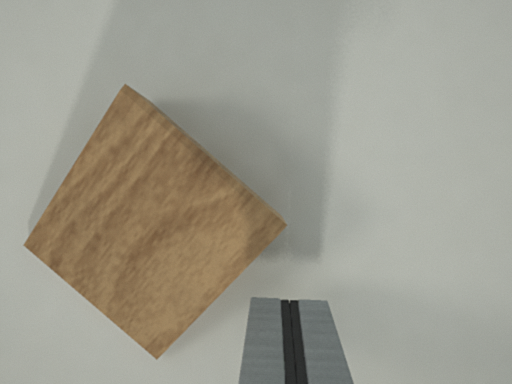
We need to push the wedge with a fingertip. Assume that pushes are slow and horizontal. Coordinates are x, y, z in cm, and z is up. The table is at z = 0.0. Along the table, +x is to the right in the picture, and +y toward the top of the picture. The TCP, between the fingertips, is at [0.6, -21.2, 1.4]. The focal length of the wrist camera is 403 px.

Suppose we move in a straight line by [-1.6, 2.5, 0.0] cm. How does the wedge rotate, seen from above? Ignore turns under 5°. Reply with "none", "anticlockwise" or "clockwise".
anticlockwise
